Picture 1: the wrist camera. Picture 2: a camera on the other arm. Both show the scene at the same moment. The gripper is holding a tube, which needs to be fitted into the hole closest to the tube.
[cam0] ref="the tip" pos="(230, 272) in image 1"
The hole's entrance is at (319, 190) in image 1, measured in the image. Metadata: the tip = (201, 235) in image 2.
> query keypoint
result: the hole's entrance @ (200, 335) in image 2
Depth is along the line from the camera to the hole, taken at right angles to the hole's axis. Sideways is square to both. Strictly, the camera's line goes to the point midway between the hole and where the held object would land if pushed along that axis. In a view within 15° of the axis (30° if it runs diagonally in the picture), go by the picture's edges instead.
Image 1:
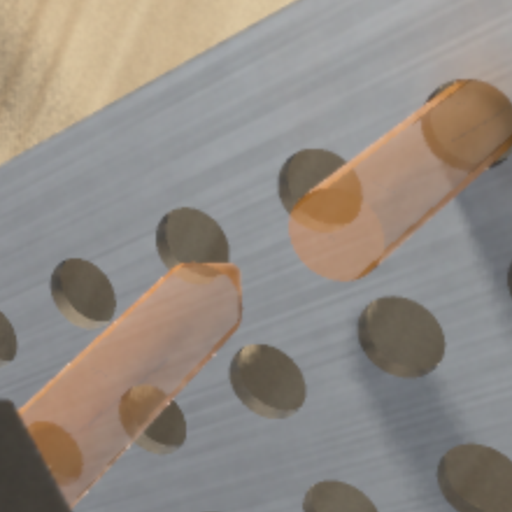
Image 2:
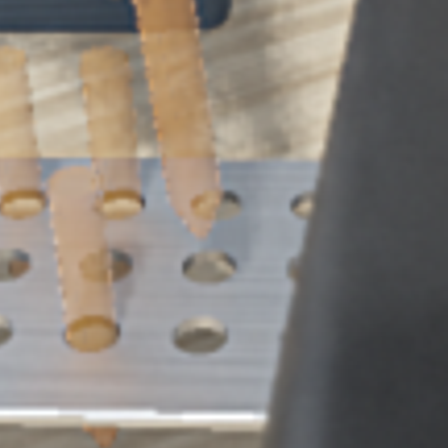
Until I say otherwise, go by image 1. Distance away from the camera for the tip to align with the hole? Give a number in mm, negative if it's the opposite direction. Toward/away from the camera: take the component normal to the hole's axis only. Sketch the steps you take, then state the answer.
Image 1: tip at (230, 272), hole at (319, 190)
Image 2: tip at (201, 235), hole at (200, 335)
Let g be the gap along the axis, d the offset away from image 1's camera, and s the offset downward in image 1
s ≈ 1.2 mm
In image 1 it looks 11.8 mm out along the axis: 0.52 g + 0.85 d - 0.01 s = 11.8
In image 2 it looks 16.2 mm out along the axis: 0.76 g + 0.05 d + 0.65 s = 16.2
Solving: g = 20.2 mm, d = 1.5 mm
So: -1.5

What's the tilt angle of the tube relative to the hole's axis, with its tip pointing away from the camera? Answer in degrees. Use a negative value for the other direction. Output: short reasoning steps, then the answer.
If it were straight, the tube would be seen about 36° from end-on
It's seen about 32° from end-on
Its rear end leans 36 - 32 = 4° towards the camera, so its tip points away from the camera
So: 4
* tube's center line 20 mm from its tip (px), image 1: (147, 356)
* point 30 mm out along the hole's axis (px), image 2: (189, 192)
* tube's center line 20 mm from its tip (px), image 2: (184, 130)
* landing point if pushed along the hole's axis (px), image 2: (207, 329)
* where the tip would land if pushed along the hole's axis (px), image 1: (316, 206)
